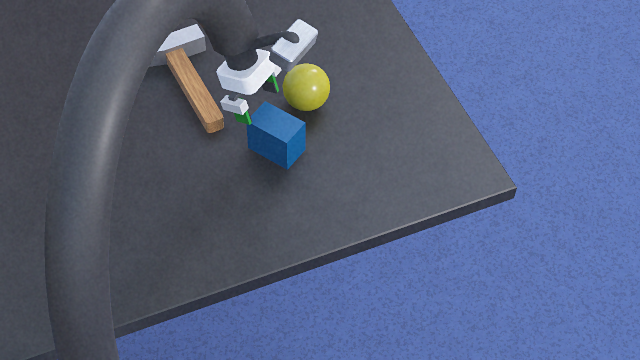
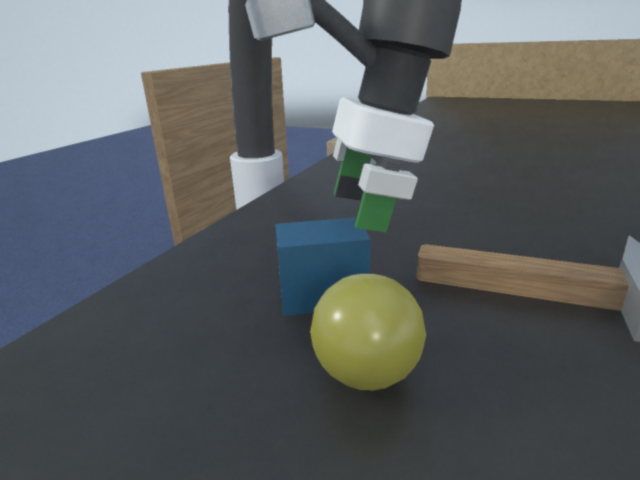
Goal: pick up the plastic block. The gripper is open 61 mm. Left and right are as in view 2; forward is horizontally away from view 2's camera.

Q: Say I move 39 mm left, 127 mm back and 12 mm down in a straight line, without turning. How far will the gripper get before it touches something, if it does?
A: About 54 mm
